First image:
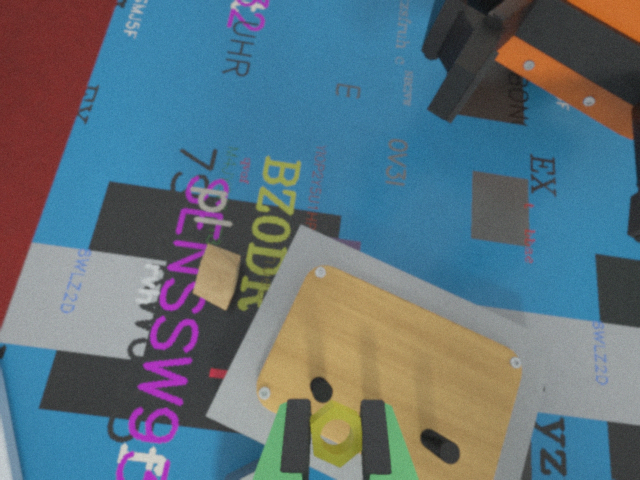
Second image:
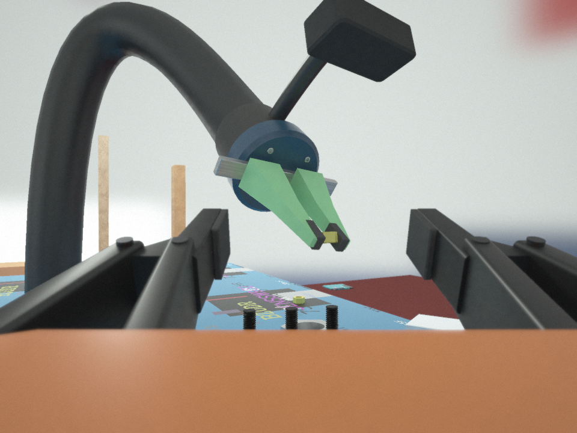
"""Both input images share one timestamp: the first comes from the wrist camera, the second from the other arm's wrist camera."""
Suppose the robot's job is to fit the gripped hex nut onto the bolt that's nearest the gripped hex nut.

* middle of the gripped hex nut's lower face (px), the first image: (334, 427)
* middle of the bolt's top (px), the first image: (322, 392)
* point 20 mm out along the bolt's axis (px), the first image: (327, 399)
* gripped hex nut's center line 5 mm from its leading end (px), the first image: (336, 434)
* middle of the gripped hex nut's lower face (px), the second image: (326, 243)
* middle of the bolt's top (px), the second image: (331, 306)
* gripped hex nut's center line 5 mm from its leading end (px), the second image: (326, 235)
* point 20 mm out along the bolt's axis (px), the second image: (331, 274)
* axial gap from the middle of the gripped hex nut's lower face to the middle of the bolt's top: 3.94 cm
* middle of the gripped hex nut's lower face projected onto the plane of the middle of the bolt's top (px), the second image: (327, 304)
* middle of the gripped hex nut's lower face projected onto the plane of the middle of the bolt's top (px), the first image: (323, 405)
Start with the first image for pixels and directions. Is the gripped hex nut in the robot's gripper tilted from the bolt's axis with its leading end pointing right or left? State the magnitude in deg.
0 deg
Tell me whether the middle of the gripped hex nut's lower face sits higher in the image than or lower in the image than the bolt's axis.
lower
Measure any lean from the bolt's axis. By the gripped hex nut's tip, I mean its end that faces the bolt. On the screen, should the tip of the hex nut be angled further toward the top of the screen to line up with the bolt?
No
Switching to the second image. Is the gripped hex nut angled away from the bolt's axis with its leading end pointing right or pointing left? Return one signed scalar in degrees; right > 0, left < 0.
4
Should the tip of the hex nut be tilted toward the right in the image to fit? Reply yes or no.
no
